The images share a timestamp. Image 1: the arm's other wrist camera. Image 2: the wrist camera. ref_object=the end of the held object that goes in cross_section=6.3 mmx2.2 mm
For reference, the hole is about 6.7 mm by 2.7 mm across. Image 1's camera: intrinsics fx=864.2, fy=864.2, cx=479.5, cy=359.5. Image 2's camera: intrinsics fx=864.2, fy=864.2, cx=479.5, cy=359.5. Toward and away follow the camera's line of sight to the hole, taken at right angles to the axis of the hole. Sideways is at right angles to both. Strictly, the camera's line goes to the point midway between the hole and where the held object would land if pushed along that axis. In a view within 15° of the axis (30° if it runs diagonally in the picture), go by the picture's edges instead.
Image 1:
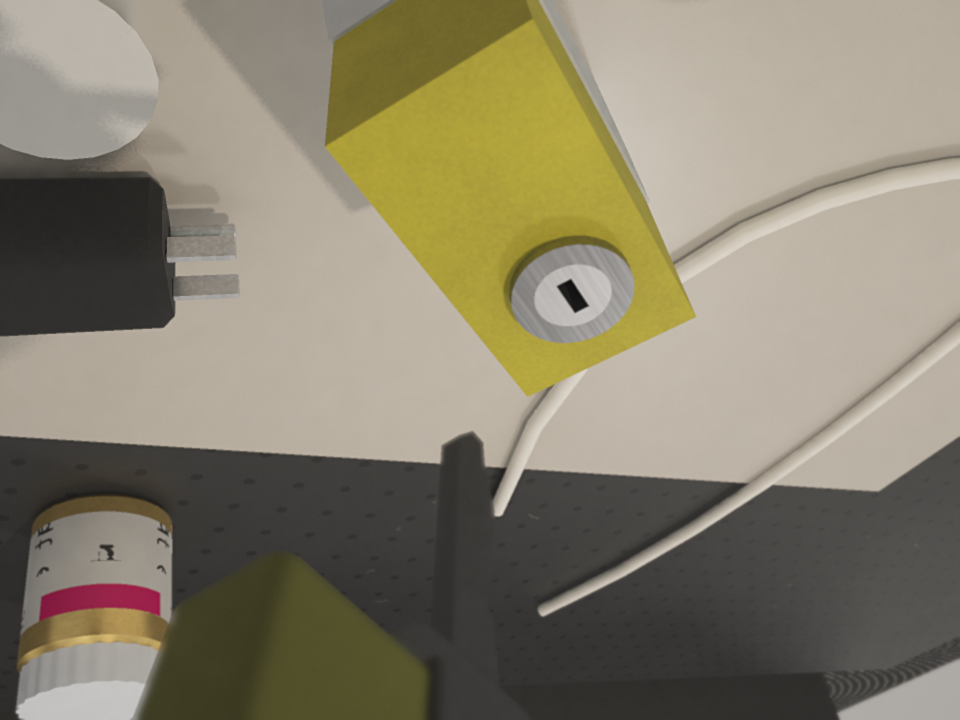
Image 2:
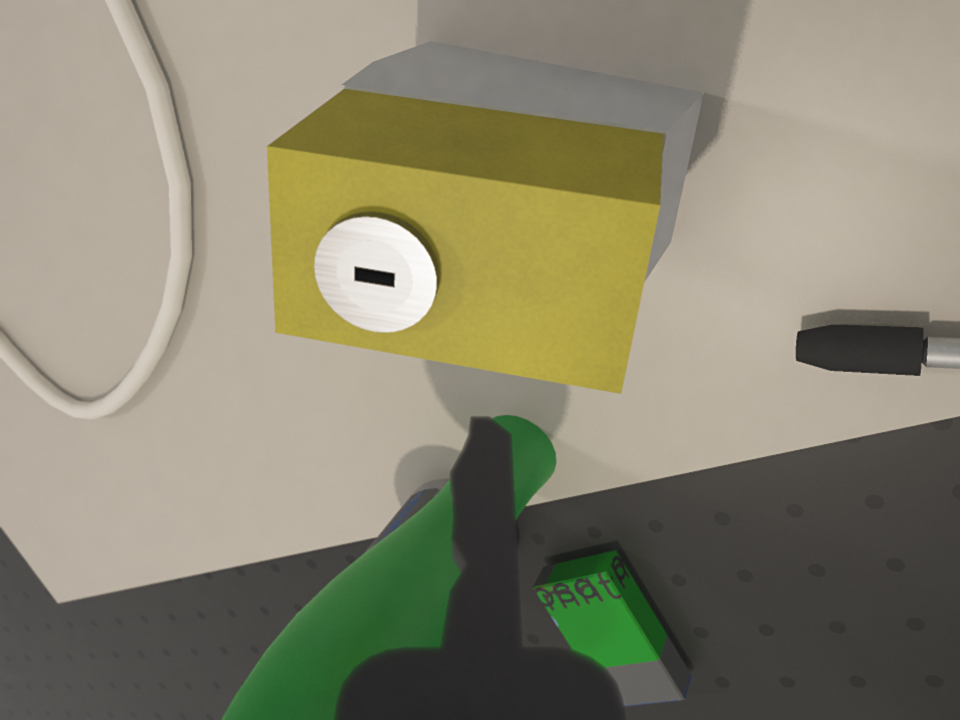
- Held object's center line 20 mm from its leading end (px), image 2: (479, 568)
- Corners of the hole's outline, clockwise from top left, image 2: (354, 265), (395, 272), (395, 287), (353, 281)
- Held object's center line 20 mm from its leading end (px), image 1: (466, 587)
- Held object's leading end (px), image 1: (469, 441)
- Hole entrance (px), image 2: (374, 276)
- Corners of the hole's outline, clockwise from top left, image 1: (555, 285), (571, 278), (589, 306), (574, 313)
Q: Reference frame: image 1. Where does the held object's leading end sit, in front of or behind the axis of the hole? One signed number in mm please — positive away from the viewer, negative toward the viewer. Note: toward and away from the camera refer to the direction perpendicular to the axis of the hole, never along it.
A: -20.4
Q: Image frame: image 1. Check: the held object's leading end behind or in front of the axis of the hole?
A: In front
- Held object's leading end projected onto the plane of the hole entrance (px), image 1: (443, 209)
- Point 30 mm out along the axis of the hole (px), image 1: (611, 436)
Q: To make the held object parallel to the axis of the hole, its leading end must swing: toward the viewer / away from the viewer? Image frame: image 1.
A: Toward
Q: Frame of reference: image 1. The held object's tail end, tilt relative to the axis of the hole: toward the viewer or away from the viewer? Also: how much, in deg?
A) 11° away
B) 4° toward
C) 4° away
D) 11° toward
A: D
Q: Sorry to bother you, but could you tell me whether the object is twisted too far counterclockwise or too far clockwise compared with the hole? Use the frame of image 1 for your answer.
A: Counterclockwise
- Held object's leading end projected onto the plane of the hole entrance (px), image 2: (538, 251)
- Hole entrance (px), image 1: (572, 296)
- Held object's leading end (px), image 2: (479, 425)
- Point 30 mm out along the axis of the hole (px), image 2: (304, 377)
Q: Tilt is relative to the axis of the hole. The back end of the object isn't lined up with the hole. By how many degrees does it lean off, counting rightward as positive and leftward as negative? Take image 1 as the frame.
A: -3°
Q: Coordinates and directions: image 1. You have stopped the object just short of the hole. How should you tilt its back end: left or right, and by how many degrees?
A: Right, 3°
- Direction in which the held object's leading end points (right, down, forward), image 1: [0.00, -0.54, 0.84]
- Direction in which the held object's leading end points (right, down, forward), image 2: [0.00, -0.54, 0.84]
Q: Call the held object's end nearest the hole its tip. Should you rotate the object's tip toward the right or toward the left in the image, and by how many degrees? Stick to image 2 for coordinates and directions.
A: Toward the right, 11°
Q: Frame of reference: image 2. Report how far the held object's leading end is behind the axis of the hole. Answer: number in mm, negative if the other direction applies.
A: -16.8
